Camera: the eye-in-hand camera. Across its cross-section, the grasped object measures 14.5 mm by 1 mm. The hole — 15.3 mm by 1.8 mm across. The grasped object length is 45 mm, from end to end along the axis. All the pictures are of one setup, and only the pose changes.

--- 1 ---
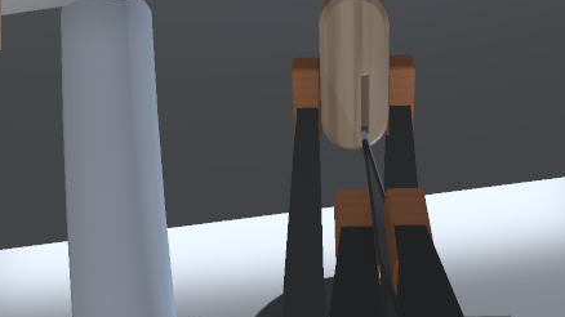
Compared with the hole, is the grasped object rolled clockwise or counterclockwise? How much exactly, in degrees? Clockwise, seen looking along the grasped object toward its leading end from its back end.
16° counterclockwise

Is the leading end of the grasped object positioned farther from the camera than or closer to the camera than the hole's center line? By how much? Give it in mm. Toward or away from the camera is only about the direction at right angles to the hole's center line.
0.0 mm

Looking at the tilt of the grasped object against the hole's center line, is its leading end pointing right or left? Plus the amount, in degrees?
0°
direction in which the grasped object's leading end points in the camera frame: [-0.01, -0.45, 0.90]
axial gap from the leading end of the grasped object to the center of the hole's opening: 29.2 mm

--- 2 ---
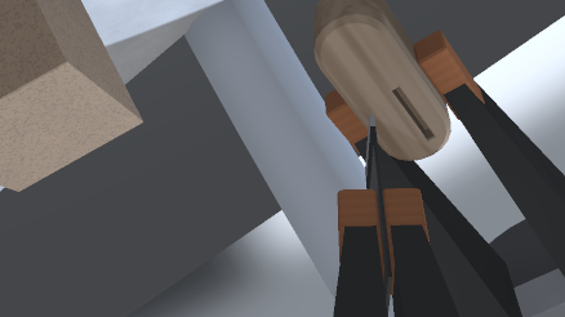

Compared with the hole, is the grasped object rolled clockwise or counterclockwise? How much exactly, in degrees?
36° clockwise

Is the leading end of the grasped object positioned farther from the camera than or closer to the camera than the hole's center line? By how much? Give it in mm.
0.6 mm farther

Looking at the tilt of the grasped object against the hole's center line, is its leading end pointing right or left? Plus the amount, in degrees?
0°
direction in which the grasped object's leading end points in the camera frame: [-0.01, -0.59, 0.81]
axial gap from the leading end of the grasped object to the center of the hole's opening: 7.5 mm

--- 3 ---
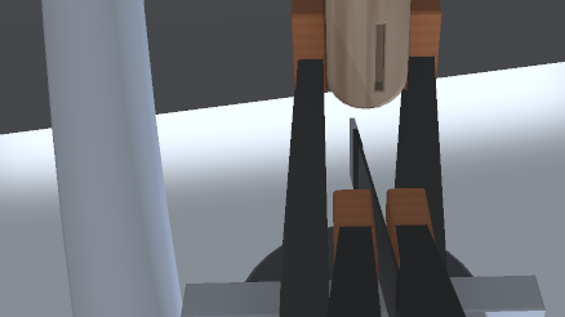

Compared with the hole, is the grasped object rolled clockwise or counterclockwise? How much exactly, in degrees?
0°

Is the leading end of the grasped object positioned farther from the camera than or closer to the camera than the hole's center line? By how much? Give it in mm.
17.1 mm farther

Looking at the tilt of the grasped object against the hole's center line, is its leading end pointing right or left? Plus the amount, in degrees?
7° left
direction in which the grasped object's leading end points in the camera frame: [-0.13, -0.56, 0.82]
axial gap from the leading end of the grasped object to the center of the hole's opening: 5.4 mm

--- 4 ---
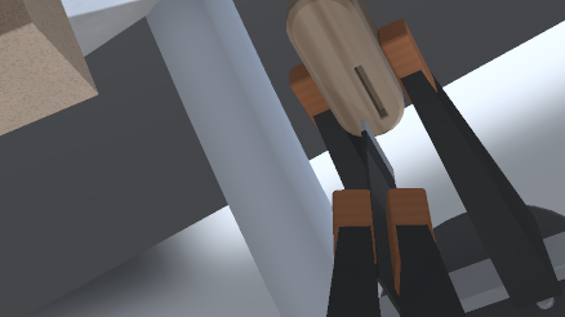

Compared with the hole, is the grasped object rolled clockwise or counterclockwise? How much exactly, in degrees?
0°

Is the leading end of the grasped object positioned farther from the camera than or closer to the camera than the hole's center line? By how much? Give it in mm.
0.2 mm closer

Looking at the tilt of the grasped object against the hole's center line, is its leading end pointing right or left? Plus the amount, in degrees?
0°
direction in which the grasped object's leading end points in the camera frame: [-0.01, -0.57, 0.82]
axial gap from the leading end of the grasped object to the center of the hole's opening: 21.5 mm

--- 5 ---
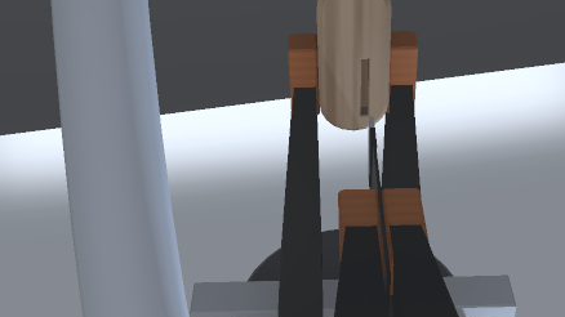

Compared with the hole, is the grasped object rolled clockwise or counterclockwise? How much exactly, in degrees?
0°

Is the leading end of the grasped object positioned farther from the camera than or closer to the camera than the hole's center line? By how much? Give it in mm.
0.0 mm

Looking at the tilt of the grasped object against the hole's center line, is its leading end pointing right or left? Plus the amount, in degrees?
0°
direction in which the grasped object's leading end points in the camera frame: [-0.01, -0.57, 0.82]
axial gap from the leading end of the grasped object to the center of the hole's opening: 23.3 mm

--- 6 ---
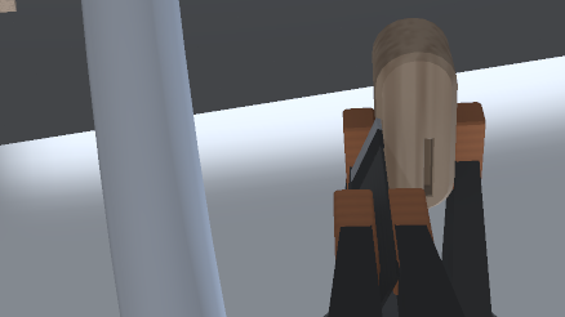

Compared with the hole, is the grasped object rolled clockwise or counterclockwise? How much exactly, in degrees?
24° clockwise

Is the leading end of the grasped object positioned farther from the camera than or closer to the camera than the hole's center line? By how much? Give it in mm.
8.0 mm closer

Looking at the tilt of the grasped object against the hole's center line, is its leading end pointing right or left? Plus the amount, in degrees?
1° left
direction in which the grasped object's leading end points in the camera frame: [-0.01, -0.57, 0.82]
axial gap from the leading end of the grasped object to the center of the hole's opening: 0.3 mm

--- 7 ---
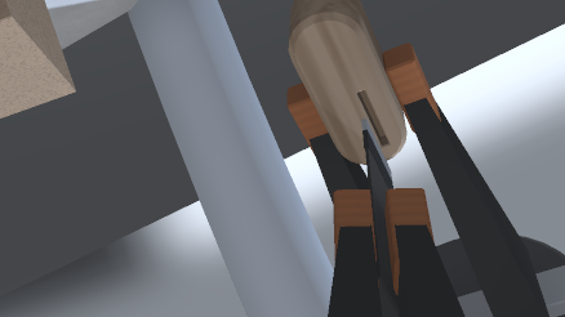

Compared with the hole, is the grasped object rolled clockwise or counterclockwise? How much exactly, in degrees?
0°

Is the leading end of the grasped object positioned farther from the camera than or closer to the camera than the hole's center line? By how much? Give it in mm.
0.1 mm closer

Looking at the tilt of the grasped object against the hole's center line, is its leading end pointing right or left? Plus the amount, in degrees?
0°
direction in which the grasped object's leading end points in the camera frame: [-0.01, -0.57, 0.82]
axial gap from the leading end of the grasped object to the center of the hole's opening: 10.1 mm
